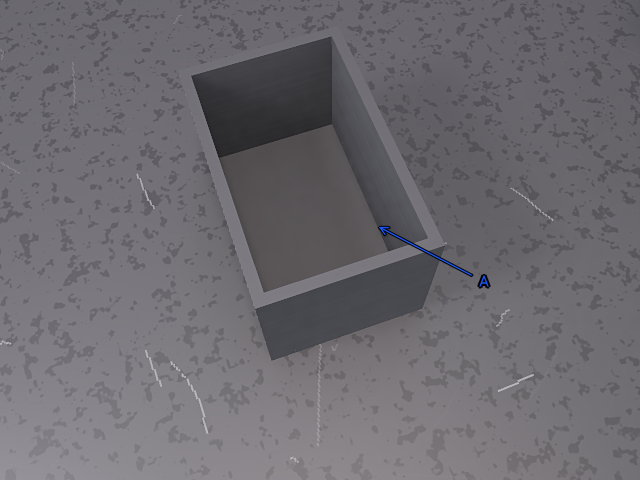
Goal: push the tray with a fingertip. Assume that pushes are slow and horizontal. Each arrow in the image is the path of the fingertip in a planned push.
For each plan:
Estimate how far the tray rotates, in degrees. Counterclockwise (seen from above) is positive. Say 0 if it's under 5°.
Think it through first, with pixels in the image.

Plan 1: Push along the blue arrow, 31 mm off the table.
Center of mass: [305, 200]
Path: [471, 275] to [379, 227]
Looking along the push, its line passes 1 mm right of the center of mass.
The fingertip meets that side 51° from head-on, so it slides along it, and the force ends up left of the center of mass.
That turns it clockwise.
Answer: -9
